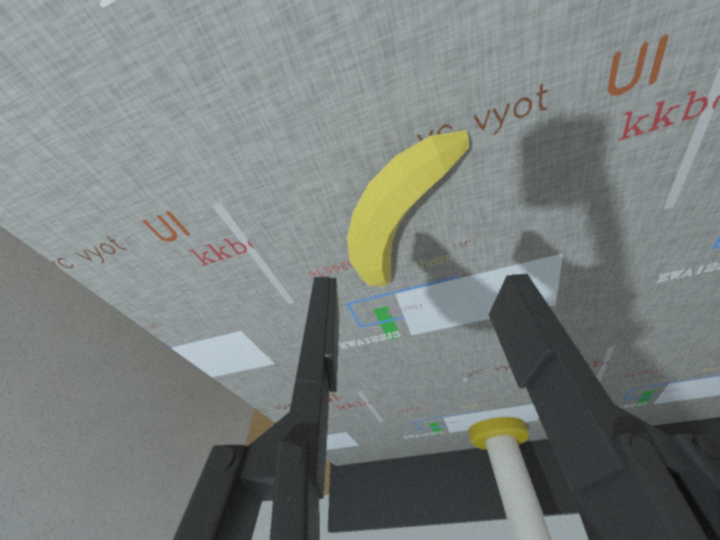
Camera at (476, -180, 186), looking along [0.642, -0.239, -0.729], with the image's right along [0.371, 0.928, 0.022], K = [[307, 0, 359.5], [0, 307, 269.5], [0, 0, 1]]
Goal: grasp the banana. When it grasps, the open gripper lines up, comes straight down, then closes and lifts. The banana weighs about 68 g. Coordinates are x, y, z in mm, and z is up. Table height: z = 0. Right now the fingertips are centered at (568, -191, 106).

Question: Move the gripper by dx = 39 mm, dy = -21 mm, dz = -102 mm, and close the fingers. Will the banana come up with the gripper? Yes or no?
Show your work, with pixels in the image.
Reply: Open fingertips: (338, 233) and (422, 232)
Their height above the table: 4 mm
Way in: clear.
The fingers overlap it by 24 mm from their tips.
Width at the pads: 33 mm
Once gripped, the pads press on it about 5° from head-on.
Weight: about 68 g
Center of mass: (386, 220), 20 mm horizontally from the middle of where it's gripped
The pads can hold that.
Answer: Yes
